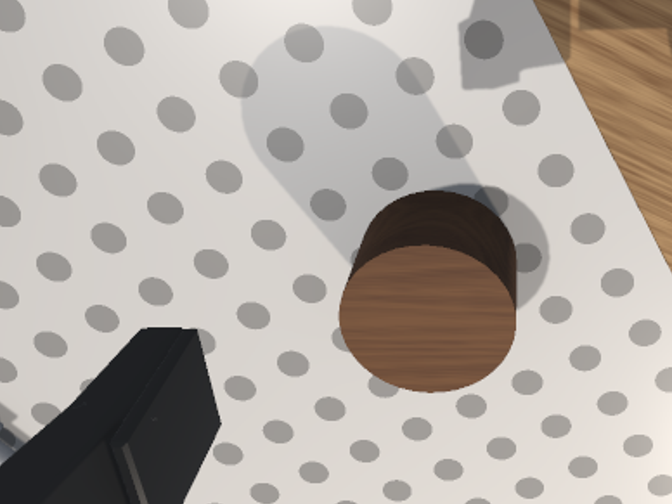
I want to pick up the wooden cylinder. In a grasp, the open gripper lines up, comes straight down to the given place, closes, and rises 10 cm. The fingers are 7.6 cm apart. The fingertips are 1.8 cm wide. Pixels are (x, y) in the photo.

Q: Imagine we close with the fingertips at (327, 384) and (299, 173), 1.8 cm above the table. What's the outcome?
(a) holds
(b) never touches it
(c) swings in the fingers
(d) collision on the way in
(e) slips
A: b
